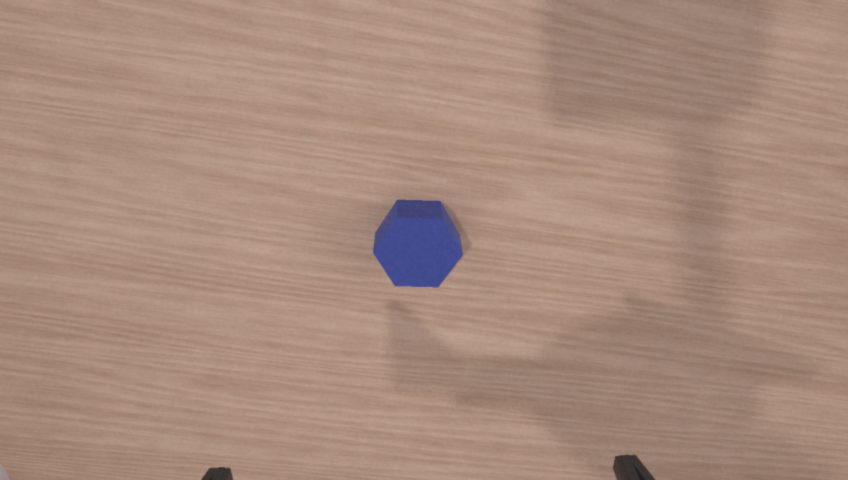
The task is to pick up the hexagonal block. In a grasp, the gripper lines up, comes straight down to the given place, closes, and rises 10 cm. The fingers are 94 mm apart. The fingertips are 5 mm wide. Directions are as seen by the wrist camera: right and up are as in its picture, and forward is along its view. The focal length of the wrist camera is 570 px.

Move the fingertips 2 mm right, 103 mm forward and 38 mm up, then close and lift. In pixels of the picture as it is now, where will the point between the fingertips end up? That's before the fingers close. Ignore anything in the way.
(429, 282)

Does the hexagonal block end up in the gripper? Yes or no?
No
